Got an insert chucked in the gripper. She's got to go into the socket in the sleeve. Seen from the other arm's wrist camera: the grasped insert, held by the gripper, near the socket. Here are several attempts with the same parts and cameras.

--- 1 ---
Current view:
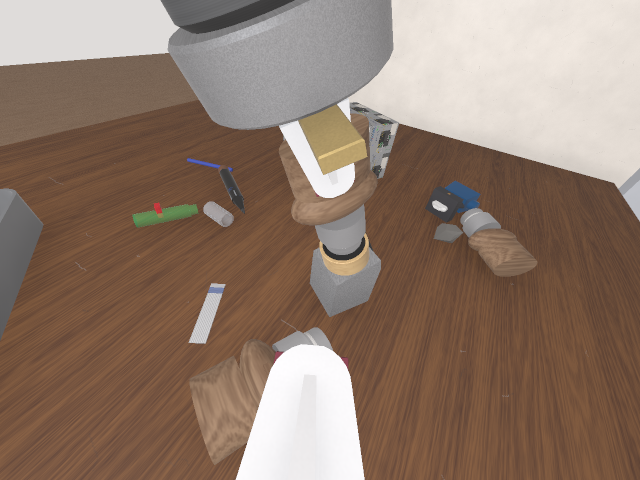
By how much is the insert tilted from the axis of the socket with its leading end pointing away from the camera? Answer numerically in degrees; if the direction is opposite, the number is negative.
0.0
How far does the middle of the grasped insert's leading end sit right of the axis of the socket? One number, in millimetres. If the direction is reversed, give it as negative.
0.0

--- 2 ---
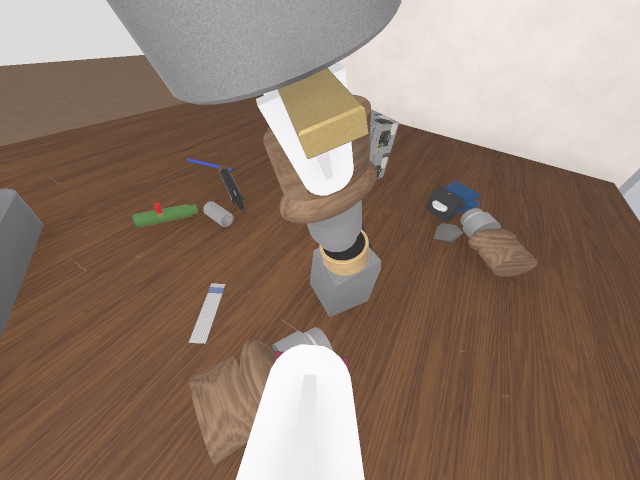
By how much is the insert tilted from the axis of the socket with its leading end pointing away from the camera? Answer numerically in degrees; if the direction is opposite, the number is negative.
5.5
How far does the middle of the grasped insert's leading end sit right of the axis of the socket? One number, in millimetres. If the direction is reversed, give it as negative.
-3.6

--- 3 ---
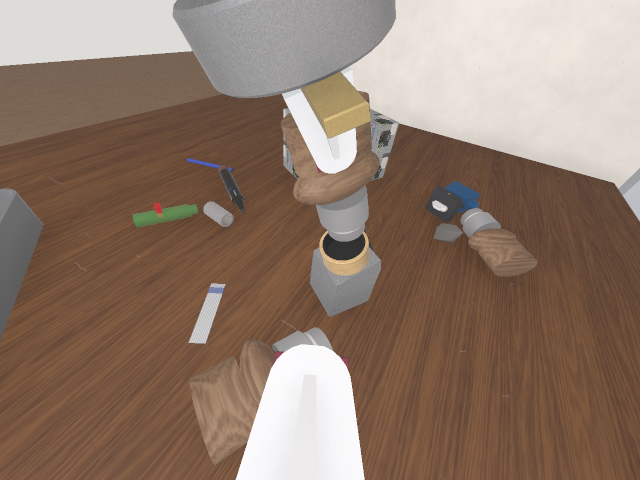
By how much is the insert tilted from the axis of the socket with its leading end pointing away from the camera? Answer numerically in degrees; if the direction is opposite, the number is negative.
-5.0
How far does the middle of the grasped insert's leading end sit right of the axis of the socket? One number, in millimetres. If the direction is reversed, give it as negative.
3.7

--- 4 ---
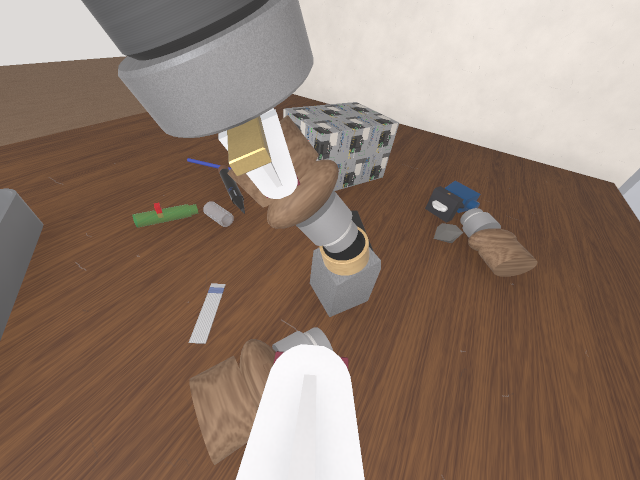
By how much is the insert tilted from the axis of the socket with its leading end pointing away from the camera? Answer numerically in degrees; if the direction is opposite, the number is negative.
-15.5

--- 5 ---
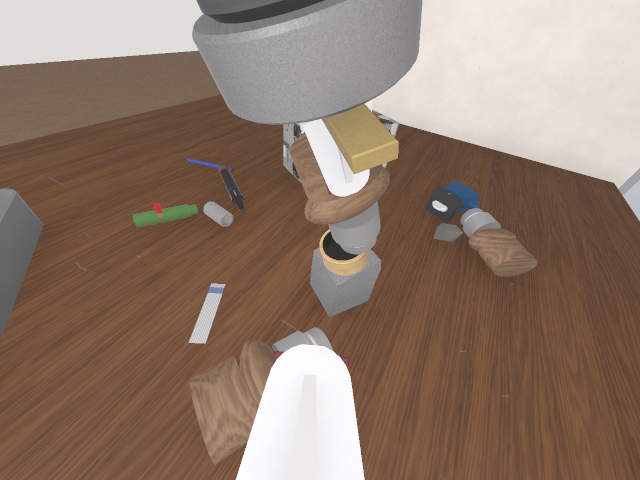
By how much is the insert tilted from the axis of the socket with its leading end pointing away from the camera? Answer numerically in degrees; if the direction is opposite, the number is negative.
-1.4
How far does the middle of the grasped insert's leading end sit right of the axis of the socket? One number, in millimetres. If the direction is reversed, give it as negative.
10.7

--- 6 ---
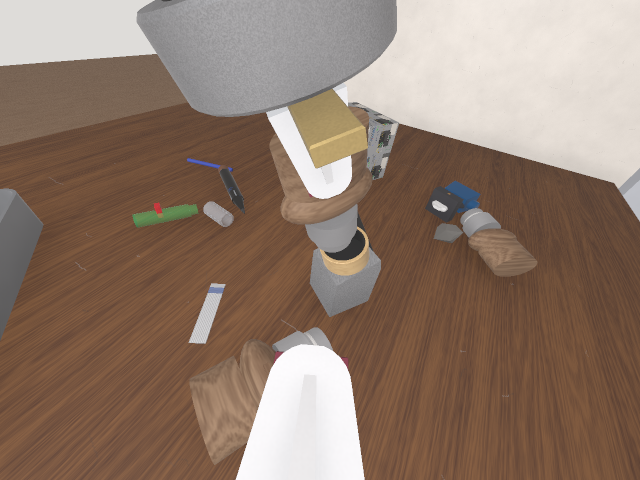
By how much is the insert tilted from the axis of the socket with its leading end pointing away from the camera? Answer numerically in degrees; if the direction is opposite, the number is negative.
5.3
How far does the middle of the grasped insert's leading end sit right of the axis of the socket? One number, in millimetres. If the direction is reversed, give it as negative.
-6.8

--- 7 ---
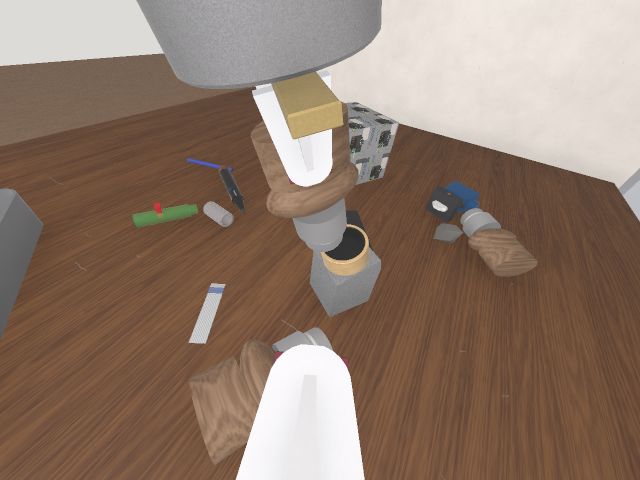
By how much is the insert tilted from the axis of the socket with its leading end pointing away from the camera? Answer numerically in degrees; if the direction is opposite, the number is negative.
-0.8
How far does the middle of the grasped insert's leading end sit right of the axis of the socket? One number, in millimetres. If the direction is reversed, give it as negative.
-13.1

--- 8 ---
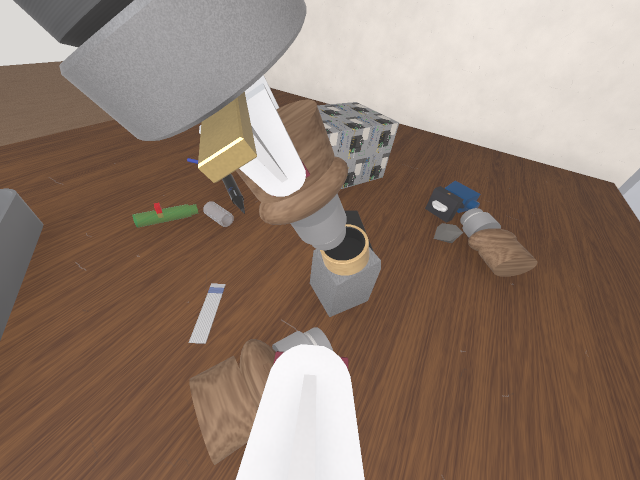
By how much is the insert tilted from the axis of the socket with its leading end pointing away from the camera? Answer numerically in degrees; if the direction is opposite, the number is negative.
1.6
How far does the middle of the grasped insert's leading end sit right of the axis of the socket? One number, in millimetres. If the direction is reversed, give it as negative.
-9.9
